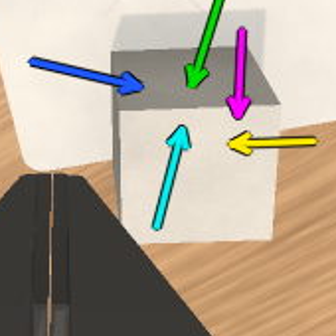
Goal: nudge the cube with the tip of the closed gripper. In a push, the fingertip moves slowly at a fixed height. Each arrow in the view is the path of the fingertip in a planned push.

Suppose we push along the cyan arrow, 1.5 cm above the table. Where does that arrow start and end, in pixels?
From [156, 227] to [182, 129]

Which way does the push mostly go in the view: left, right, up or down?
up

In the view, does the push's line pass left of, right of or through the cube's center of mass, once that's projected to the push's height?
Through it

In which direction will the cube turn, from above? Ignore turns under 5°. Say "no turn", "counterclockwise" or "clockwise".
no turn
